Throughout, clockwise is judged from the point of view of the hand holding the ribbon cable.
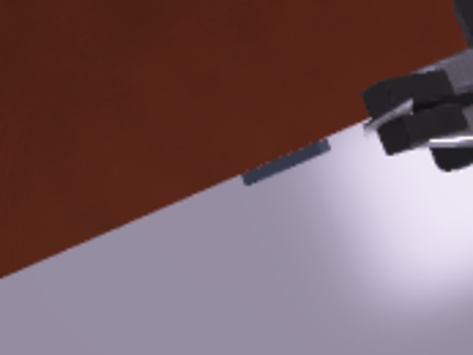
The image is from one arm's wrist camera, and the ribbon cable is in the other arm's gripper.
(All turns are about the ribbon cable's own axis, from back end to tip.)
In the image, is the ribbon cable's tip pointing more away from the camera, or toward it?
Toward
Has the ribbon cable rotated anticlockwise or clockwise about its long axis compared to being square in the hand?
Clockwise
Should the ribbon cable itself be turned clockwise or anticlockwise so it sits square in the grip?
Anticlockwise
